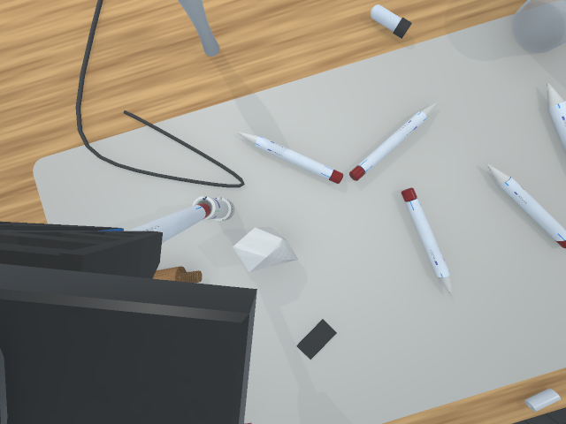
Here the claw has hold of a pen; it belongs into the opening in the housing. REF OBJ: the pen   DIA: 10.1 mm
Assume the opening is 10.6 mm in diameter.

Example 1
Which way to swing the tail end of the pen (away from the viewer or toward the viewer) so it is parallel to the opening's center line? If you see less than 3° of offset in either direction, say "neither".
neither

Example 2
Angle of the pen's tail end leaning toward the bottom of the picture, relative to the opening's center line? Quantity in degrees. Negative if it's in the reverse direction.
11.8

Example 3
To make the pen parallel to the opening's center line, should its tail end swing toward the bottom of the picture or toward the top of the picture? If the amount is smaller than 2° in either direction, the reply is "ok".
Up

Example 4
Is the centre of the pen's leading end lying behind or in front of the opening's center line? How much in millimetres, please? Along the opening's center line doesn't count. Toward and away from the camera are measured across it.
0.7 mm in front

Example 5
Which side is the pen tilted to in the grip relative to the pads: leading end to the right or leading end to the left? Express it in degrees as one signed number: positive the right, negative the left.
0.7

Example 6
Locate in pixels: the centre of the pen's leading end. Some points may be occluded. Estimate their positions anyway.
x=203, y=210

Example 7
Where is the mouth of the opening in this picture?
x=203, y=207

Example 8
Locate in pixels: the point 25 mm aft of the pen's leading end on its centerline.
x=185, y=218

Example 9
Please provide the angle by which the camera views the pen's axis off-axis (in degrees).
24.3

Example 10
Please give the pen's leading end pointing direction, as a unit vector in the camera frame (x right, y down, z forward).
[0.03, -0.19, 0.98]

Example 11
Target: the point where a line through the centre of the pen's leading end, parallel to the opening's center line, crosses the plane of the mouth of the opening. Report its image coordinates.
x=204, y=210

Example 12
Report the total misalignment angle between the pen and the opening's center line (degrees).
11.8
